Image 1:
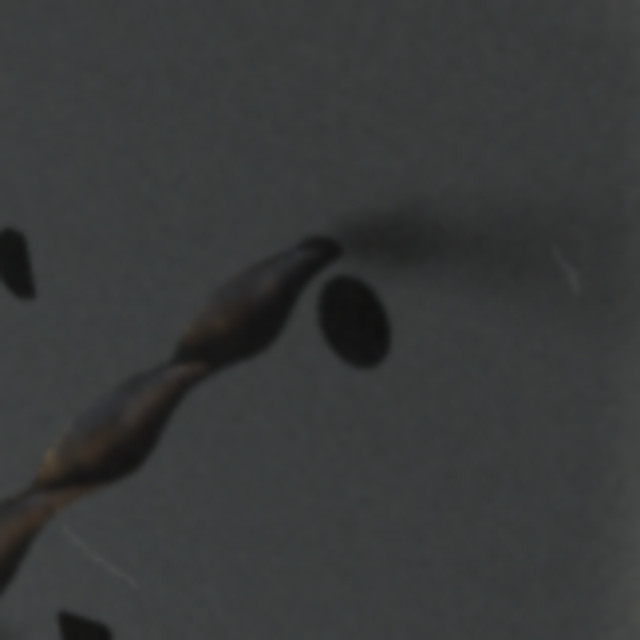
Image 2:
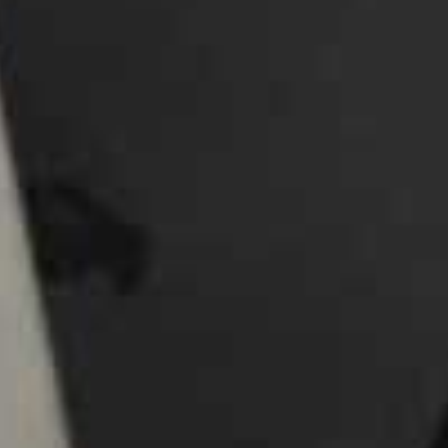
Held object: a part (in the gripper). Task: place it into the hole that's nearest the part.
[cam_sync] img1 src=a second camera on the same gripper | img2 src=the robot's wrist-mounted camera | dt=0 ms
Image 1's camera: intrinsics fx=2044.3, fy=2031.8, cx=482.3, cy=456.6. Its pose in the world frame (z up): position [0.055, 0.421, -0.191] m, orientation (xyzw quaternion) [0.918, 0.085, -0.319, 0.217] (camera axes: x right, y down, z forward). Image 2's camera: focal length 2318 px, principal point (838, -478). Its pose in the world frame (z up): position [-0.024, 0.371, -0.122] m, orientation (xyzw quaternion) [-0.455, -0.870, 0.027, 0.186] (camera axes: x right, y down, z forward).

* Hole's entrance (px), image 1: (353, 322)
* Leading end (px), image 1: (319, 250)
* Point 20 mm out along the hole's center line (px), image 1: (82, 443)
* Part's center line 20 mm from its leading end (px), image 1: (67, 478)
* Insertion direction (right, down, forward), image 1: [0.62, -0.35, 0.70]
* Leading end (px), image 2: (131, 261)
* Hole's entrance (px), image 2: (53, 231)
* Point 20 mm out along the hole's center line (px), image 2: (48, 258)
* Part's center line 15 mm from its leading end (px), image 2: (53, 234)
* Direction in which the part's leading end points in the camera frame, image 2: [-0.01, 0.39, 0.92]
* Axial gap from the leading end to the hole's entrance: 1.6 mm
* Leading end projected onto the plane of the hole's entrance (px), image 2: (131, 259)
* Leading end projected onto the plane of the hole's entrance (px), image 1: (339, 242)
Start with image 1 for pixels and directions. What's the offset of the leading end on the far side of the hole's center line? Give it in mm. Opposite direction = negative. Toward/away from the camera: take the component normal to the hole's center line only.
-1.5
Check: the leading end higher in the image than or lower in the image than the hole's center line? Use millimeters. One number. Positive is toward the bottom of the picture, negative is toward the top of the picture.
-4.4
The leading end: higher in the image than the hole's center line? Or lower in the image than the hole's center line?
Higher
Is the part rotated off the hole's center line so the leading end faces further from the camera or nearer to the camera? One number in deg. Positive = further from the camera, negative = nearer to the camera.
-10
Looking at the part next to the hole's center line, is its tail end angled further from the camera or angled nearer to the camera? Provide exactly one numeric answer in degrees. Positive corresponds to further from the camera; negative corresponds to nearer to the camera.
10
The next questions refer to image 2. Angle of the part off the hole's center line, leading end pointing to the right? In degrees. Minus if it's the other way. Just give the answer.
17
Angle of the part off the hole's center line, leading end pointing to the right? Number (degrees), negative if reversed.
17
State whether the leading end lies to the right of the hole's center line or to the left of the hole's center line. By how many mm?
Right, 4.4 mm
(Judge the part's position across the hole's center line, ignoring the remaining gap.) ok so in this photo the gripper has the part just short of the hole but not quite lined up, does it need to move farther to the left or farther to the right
farther to the left
